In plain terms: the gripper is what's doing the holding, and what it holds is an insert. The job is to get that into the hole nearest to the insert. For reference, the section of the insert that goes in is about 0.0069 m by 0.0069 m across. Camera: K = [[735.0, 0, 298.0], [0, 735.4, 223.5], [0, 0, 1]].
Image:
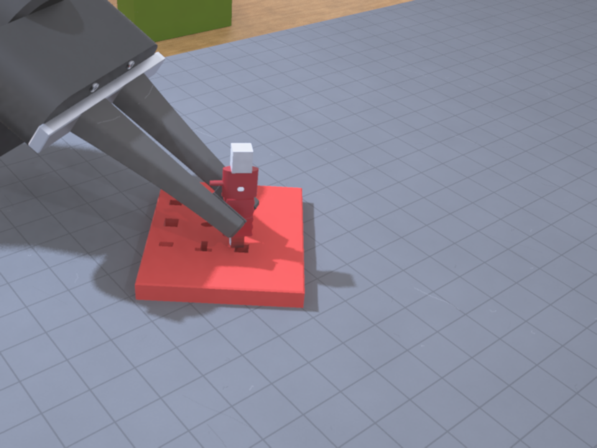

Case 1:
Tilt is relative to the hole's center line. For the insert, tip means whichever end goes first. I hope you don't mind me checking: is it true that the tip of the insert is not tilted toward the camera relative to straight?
No
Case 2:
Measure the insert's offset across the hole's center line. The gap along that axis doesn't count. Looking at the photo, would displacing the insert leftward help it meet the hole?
No
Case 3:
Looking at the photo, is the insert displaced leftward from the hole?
Yes
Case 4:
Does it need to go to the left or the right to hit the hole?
right
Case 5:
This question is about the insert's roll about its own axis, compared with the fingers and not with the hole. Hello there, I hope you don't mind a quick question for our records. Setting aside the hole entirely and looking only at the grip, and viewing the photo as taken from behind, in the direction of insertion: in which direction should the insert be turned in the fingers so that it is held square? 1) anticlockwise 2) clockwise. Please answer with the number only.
2
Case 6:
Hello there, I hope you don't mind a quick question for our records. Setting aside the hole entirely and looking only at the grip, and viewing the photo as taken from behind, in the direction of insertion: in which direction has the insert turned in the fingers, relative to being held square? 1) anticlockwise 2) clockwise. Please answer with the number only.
1
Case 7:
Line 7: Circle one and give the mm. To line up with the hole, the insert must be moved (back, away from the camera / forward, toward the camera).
Forward, toward the camera, 2 mm
